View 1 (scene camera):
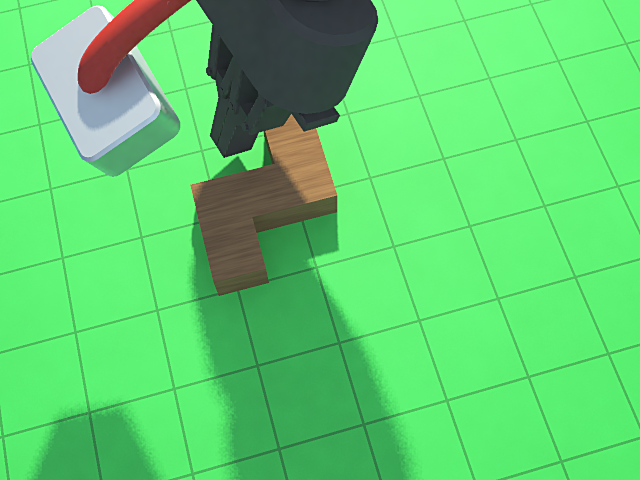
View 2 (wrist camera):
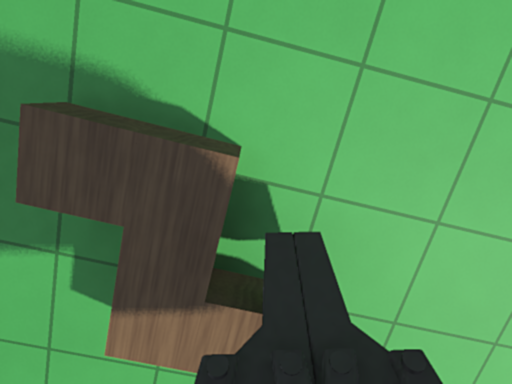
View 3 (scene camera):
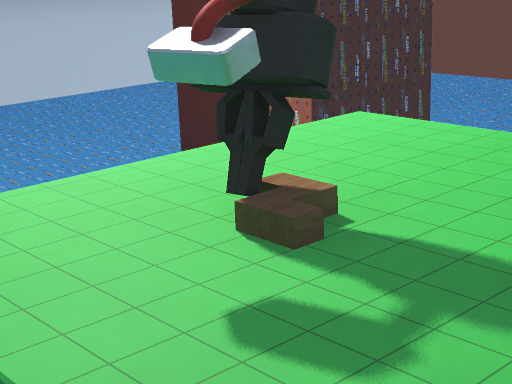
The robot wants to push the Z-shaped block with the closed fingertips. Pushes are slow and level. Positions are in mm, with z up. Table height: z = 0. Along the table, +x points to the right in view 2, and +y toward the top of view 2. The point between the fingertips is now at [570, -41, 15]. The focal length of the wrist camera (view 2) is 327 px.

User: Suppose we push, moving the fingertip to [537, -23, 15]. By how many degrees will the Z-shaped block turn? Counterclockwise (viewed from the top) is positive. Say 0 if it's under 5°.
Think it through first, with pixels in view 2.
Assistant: The push goes from [291, 252] to [187, 201].
In view 2, it goes mostly left.
The center of mass is at [173, 249]. Projected to the push's height, it's at [170, 255].
The push's line passes above the center of mass.
Pushing left, above the center of mass, turns it counterclockwise.
Answer: 19

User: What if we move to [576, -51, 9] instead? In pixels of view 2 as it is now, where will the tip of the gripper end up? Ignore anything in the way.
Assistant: [304, 268]

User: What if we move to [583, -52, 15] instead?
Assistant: [328, 282]
